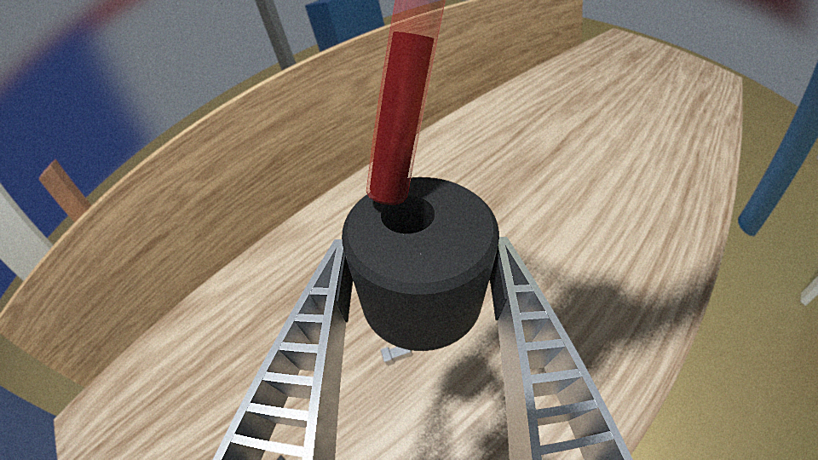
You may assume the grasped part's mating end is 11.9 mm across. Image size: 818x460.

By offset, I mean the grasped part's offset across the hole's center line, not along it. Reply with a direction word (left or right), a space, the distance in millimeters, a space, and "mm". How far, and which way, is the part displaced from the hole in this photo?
left 5.6 mm

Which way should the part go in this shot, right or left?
It should go right.

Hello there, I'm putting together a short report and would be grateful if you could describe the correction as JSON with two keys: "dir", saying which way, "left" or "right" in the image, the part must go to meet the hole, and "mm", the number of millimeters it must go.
{"dir": "right", "mm": 5.6}

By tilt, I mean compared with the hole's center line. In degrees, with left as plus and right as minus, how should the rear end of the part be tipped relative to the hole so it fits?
+13°

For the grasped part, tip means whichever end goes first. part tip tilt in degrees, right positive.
-13

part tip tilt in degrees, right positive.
-13

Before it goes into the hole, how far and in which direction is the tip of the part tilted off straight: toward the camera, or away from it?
14° toward the camera

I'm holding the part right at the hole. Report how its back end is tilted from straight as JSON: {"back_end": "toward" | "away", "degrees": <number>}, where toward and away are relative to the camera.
{"back_end": "away", "degrees": 14}

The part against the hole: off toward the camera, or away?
away

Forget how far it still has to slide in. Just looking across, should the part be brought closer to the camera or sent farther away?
closer

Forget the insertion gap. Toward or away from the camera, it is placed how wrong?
Too far away from the camera
